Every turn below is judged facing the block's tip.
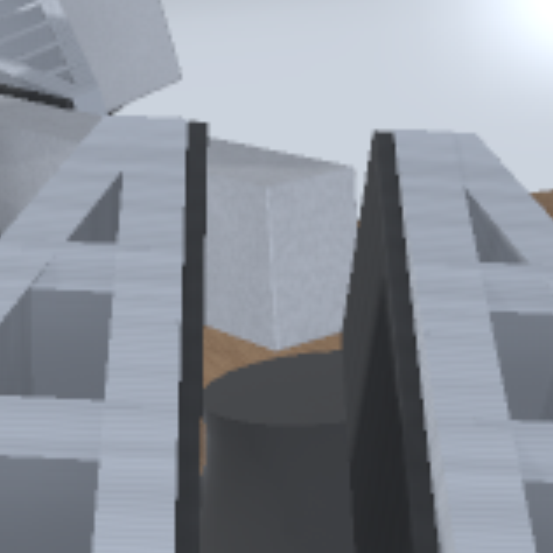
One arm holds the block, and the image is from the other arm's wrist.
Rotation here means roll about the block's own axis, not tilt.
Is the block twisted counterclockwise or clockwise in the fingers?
clockwise
